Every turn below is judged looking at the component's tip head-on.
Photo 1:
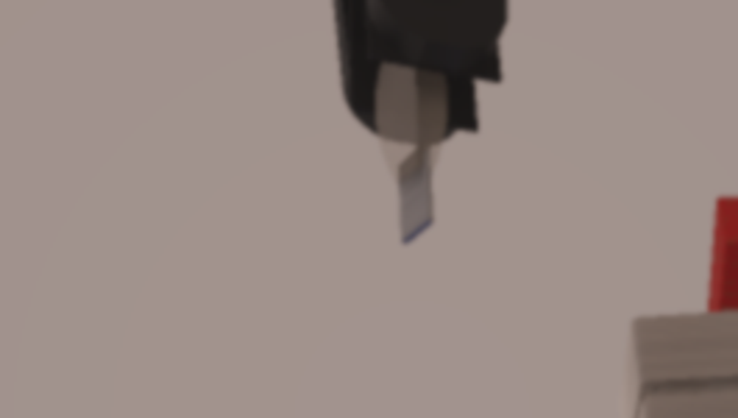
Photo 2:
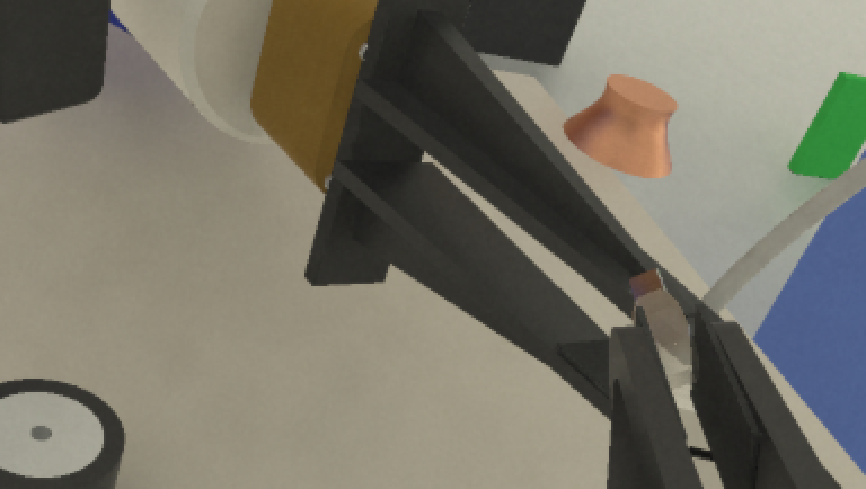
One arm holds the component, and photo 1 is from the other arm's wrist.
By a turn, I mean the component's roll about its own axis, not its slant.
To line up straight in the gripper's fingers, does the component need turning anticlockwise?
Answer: Yes

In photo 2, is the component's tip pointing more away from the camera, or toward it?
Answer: Away

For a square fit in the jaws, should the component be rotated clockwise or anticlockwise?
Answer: Anticlockwise
